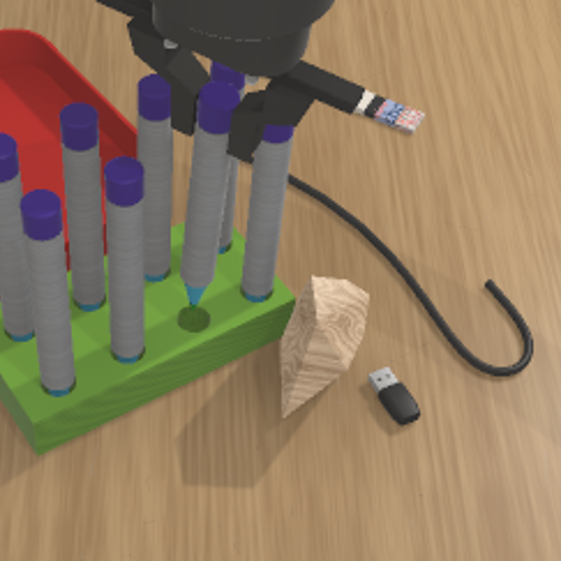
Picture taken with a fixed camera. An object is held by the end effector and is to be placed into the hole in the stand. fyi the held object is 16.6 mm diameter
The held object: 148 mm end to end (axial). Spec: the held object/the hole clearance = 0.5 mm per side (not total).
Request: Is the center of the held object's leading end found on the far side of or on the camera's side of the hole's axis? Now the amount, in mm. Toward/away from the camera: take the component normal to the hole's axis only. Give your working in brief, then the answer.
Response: Lower end at (192, 309), hole at (193, 318)
Gap along the axis ≈ 9.5 mm
Pushed straight in, it lands at (192, 321)
Its miss has a component of 2.3 px towards the camera
Scale that way ≈ 1.53 px/mm
Offset = 2.3 / 1.53 = 1.5 mm
Answer: camera's side, 1.5 mm
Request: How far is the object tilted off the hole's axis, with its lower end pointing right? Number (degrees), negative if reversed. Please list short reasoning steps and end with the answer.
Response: Lower end at (192, 309)
50 mm back along its center line: (200, 247)
If it were straight, that would be at (196, 240)
The difference has a component of 4.6 px right
At about 2.14 px/mm, that's 4.6 / 2.14 = 2.1 mm
Its top leans asin(2.1 / 50) = 2° that way, so its lower end points left
Answer: -2
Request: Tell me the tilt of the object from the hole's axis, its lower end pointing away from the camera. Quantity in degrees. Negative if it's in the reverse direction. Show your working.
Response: If it were straight, the object would be seen about 40° from end-on
It's seen about 35° from end-on
Its top leans 40 - 35 = 5° towards the camera, so its lower end points away from the camera
Answer: +5
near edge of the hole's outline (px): (192, 332)
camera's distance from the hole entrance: 59.8 cm
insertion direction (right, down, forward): [-0.05, 0.60, 0.80]
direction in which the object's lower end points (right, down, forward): [-0.09, 0.53, 0.84]
